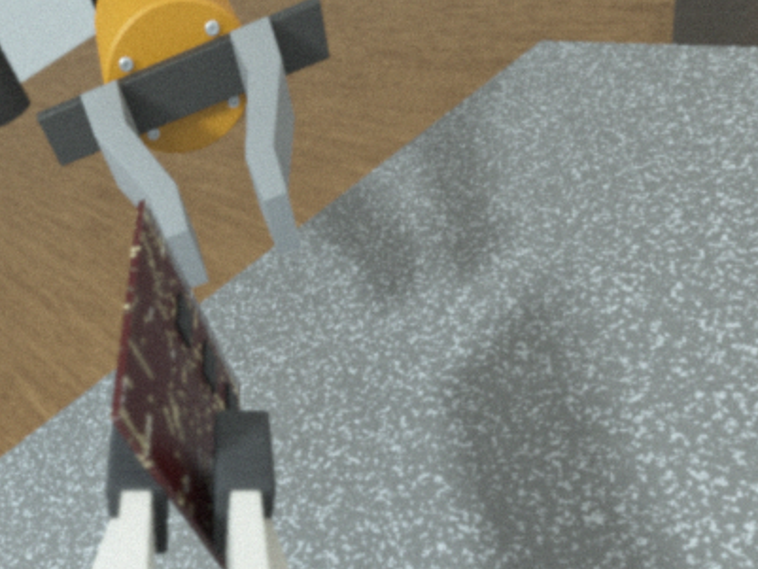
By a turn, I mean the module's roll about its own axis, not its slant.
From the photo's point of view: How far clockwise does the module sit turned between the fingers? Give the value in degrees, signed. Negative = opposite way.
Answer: -22
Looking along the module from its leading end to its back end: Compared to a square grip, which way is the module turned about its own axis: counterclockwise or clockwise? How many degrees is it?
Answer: clockwise, 22 degrees
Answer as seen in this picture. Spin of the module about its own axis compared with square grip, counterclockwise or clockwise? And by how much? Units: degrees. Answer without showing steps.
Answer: counterclockwise, 22 degrees
